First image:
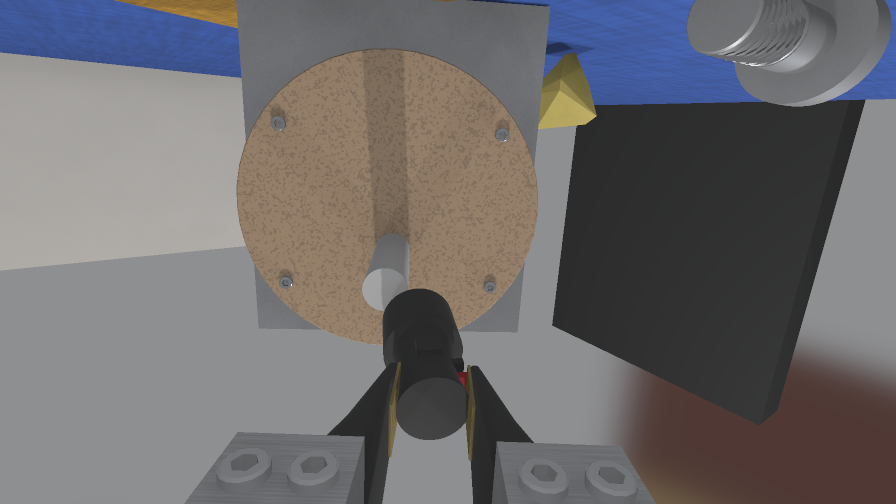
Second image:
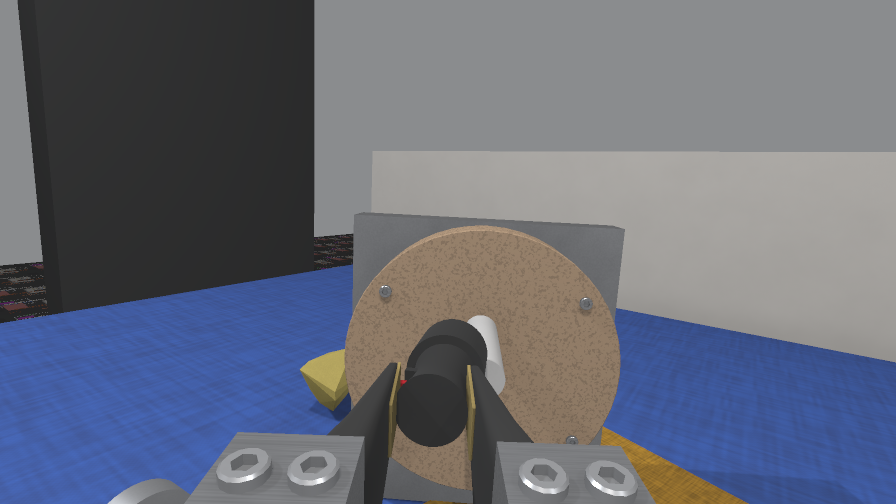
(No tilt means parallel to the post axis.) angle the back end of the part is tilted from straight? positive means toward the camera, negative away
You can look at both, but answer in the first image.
-4°
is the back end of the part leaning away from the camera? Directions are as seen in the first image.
yes
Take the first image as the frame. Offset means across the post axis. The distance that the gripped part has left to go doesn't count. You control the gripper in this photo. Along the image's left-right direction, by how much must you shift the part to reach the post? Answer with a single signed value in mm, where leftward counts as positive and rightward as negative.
+11 mm
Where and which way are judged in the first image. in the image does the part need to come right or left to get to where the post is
left
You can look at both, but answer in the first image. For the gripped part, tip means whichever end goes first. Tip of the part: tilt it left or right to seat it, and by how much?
Right by 5°
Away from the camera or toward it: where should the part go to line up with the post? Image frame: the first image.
Toward it
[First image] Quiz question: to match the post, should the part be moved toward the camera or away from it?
Toward it
